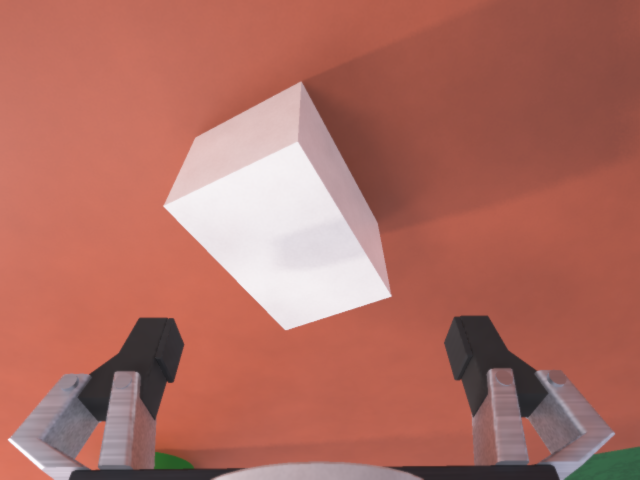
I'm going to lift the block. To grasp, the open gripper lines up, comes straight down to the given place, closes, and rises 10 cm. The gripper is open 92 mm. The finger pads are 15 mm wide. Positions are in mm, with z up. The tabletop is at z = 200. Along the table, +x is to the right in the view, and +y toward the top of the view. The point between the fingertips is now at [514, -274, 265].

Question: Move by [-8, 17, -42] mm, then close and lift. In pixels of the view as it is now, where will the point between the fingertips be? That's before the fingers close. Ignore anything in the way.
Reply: [293, 216]

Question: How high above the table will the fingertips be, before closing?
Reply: 23 mm

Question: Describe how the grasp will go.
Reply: It's held firmly, and lifts cleanly.

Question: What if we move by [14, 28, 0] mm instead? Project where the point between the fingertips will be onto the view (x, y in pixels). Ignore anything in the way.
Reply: [360, 275]

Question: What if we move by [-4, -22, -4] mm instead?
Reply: [304, 356]

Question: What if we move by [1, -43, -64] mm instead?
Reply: [316, 275]
